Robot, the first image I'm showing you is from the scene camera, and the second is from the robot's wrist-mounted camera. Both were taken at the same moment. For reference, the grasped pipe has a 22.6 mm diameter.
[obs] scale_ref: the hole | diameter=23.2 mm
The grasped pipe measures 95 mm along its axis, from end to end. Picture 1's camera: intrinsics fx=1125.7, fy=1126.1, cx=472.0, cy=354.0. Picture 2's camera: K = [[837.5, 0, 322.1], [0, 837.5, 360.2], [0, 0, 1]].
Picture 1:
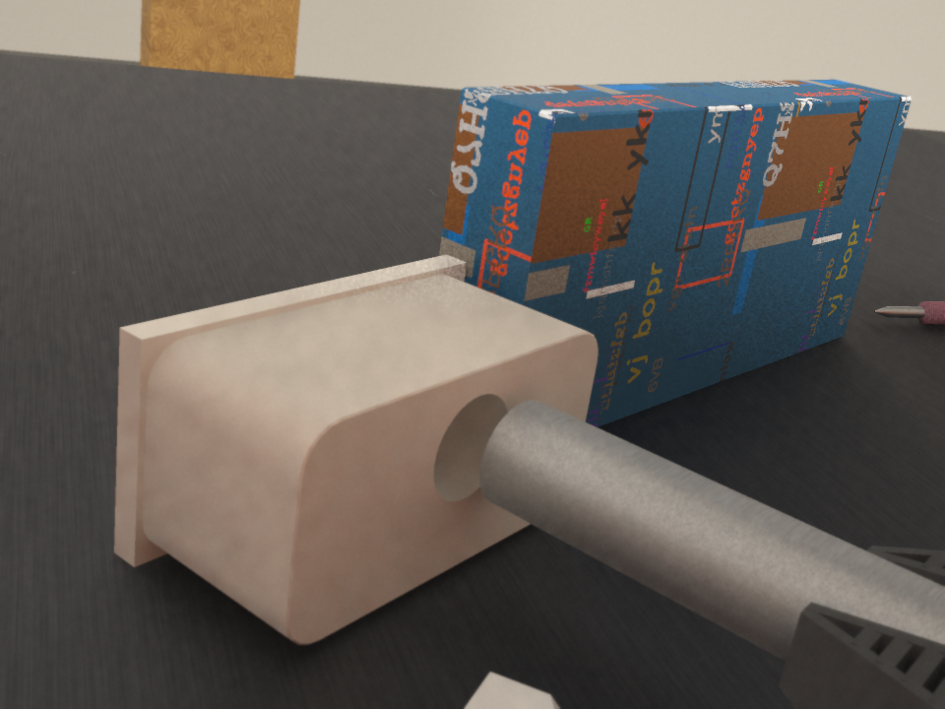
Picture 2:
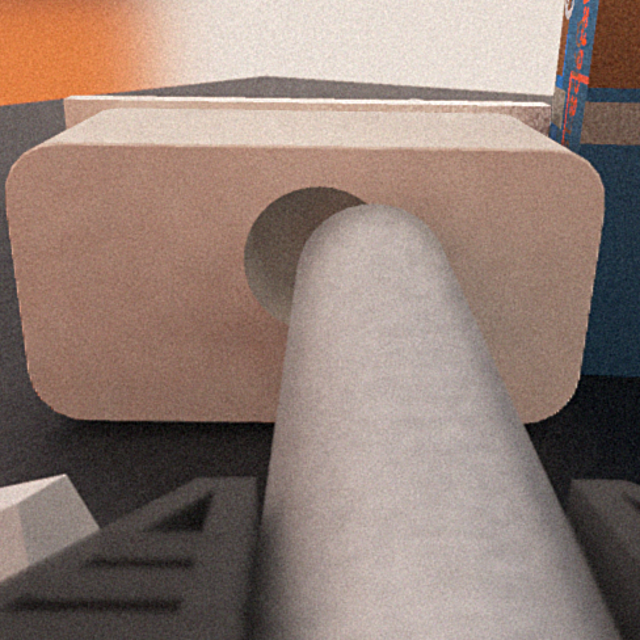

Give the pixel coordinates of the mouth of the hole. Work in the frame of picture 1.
(472, 448)
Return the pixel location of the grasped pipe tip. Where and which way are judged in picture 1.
(515, 451)
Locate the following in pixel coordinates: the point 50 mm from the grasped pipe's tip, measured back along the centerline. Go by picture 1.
(734, 560)
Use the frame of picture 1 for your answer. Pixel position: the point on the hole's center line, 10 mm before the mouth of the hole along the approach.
(511, 467)
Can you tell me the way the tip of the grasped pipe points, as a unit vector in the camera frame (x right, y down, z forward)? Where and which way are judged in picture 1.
[-0.75, -0.34, 0.56]
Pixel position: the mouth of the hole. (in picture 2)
(318, 261)
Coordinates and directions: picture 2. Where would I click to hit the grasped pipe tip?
(372, 279)
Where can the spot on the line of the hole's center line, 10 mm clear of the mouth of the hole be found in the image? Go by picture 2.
(319, 281)
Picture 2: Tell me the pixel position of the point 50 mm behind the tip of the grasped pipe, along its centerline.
(394, 437)
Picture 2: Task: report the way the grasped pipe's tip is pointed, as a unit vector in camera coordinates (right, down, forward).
[0.01, -0.39, 0.92]
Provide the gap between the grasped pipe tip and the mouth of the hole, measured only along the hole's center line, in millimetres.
5.2 mm
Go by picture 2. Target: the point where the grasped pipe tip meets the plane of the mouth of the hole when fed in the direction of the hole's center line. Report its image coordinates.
(369, 268)
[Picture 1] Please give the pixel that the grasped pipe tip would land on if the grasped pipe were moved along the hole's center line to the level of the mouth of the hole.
(495, 442)
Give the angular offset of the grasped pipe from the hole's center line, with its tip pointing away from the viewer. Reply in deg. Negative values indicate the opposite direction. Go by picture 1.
1.3
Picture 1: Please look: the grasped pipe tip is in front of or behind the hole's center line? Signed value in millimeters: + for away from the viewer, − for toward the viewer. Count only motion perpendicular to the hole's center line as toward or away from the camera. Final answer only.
7.4
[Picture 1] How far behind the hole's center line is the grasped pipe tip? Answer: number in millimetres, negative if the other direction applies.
7.4
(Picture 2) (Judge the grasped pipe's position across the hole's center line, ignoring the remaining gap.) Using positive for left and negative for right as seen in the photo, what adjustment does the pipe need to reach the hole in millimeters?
+7.7 mm
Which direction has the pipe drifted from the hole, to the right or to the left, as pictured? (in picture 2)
It has drifted to the right.
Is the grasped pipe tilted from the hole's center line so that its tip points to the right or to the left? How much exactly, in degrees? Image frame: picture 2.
Right, 1.2°
